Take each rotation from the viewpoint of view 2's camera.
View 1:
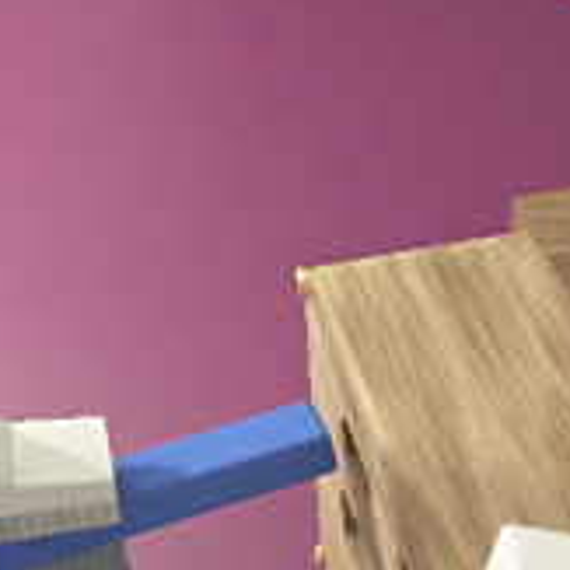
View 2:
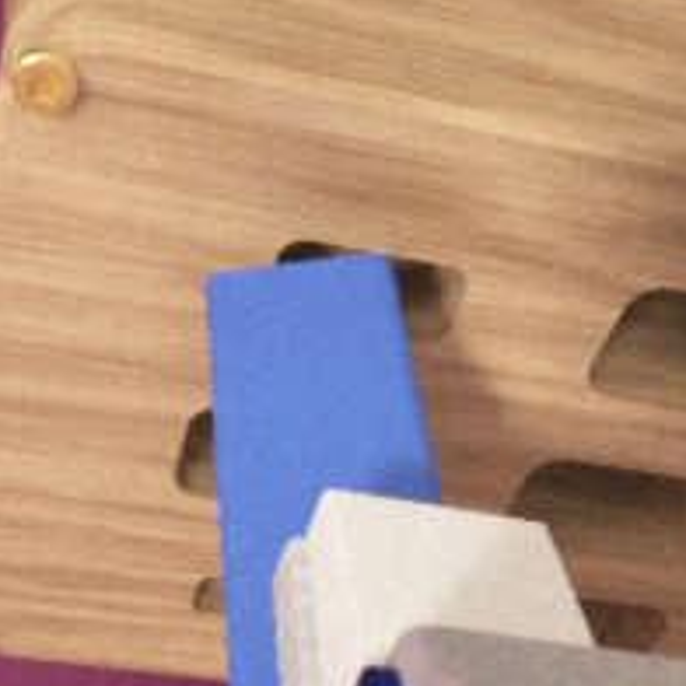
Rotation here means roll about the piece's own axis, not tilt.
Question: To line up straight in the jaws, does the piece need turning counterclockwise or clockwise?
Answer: Clockwise
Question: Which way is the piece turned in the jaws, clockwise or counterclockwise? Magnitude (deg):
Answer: 20° counterclockwise
